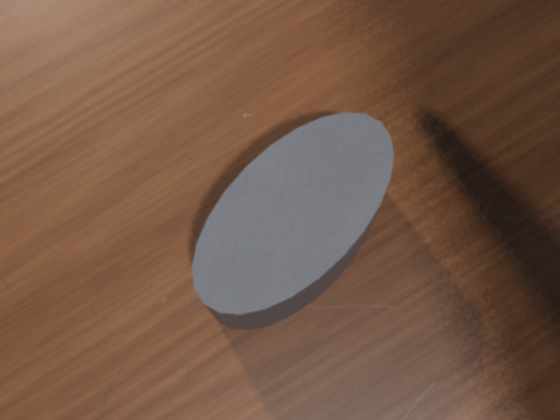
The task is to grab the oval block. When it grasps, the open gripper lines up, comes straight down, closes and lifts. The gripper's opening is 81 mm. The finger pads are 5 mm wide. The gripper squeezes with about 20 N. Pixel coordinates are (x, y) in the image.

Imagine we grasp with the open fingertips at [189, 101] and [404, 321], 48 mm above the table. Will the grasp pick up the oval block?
No.
